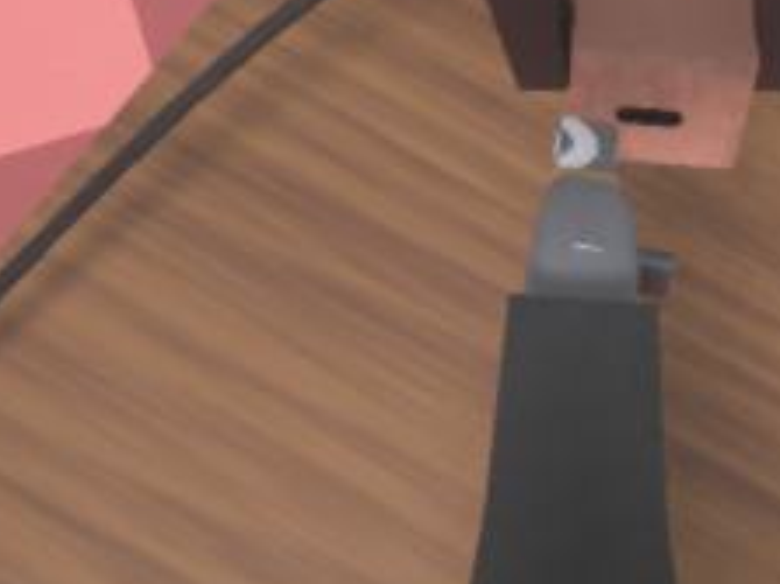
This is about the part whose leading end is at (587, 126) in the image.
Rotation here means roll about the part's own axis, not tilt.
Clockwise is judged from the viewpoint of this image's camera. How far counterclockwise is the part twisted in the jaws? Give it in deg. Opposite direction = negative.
-7
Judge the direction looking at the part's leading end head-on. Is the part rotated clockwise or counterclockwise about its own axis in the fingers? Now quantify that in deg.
7° counterclockwise
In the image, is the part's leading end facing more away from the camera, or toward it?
away
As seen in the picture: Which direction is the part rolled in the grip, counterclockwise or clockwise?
clockwise
